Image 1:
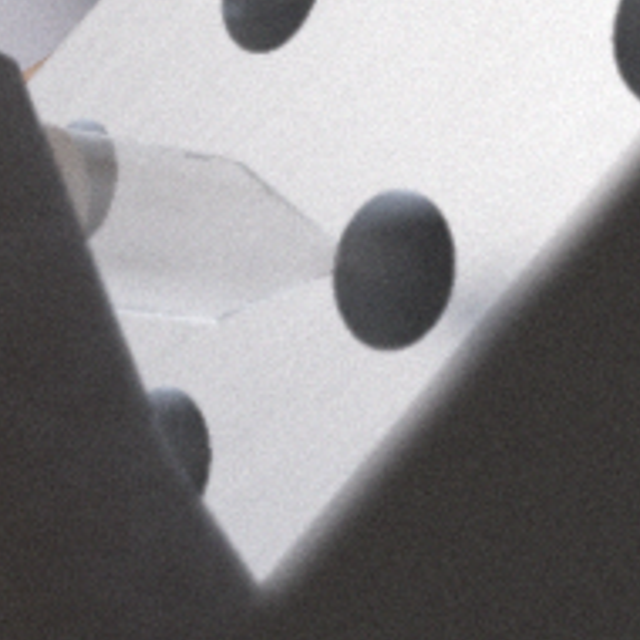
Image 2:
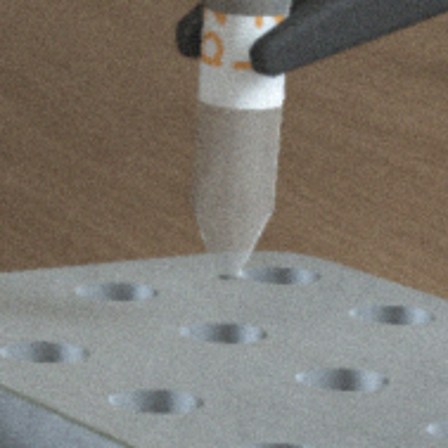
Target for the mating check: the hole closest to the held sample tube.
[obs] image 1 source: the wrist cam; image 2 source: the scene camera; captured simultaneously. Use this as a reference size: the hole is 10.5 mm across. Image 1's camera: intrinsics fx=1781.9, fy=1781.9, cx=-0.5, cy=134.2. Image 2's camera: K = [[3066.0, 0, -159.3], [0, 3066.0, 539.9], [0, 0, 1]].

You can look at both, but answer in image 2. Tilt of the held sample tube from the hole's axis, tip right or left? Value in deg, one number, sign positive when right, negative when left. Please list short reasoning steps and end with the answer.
Tip at [226, 277]
30 mm back along its center line: [245, 28]
If it were straight, that would be at [239, 26]
The difference has a component of 6.5 px right
At about 8.61 px/mm, that's 6.5 / 8.61 = 0.8 mm
Its rear end leans asin(0.8 / 30) = 2° that way, so its tip points left
So: -2
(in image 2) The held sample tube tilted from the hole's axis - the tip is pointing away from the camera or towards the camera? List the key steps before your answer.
If it were straight, the held sample tube would be seen about 78° from end-on
It's seen about 76° from end-on
Its rear end leans 78 - 76 = 2° towards the camera, so its tip points away from the camera
So: away
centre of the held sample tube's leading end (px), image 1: [326, 255]
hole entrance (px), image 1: [392, 269]
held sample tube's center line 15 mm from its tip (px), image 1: [130, 226]
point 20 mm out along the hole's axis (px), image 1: [150, 223]
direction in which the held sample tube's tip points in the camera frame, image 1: [0.84, 0.15, 0.53]
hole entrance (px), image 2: [223, 333]
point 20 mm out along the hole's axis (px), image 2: [231, 168]
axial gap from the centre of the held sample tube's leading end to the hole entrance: 6.7 mm
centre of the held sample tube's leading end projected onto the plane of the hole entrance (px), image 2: [223, 331]
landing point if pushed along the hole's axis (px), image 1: [401, 270]
